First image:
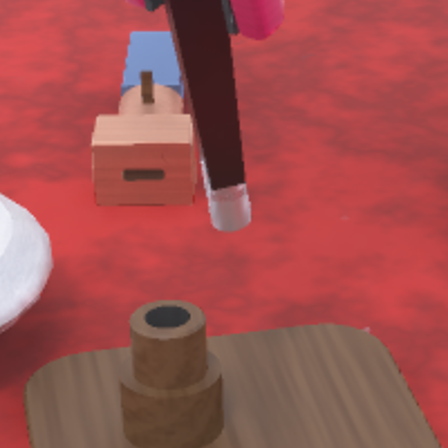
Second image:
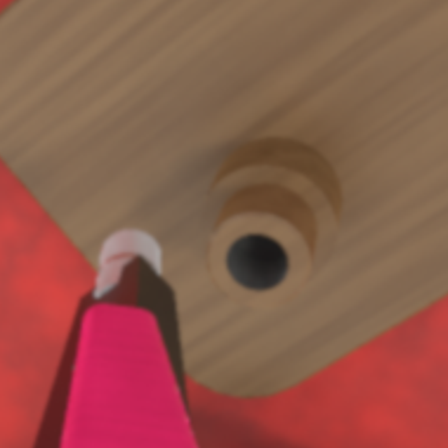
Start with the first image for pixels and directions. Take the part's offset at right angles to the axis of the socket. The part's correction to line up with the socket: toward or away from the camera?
Toward
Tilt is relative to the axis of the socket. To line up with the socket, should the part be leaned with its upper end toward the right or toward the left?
Its upper end should be leaned toward the right.
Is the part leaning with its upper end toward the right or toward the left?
Its upper end is leaning toward the left.
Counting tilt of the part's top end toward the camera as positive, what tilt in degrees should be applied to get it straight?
-7°
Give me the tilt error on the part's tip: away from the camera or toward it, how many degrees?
Away from the camera, 7°
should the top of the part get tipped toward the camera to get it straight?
no
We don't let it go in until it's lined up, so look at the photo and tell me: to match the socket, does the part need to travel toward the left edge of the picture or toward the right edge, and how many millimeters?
Toward the left edge, 9.6 mm
